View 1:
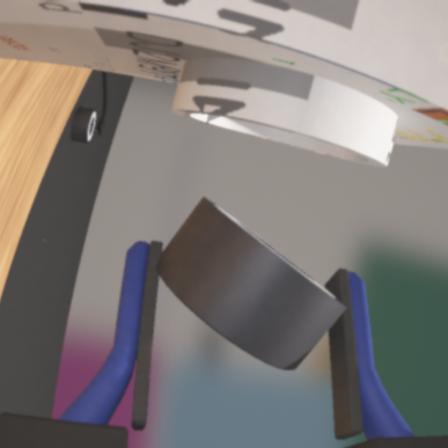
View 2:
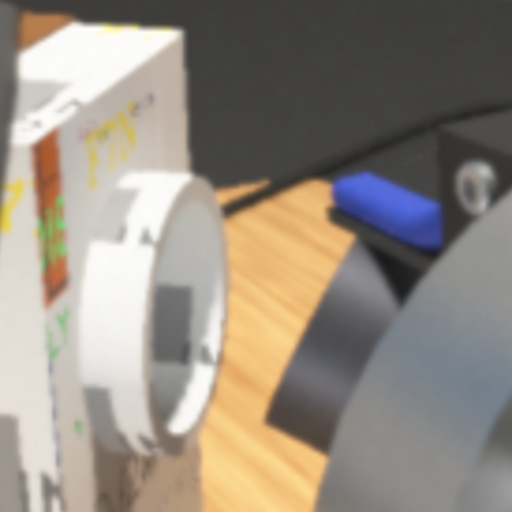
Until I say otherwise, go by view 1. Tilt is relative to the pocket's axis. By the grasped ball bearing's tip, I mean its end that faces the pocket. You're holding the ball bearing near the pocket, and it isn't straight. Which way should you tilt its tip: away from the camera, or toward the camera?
toward

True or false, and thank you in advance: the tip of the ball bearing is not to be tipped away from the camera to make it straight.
True

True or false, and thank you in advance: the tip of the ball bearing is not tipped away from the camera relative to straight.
False

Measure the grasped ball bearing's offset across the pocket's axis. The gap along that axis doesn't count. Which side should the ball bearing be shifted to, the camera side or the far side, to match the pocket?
The far side, 3.3 mm.

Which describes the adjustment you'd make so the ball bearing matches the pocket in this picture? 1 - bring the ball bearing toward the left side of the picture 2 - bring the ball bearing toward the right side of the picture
1

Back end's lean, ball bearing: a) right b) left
b

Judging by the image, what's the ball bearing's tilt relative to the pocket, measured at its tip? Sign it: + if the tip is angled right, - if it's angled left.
23°
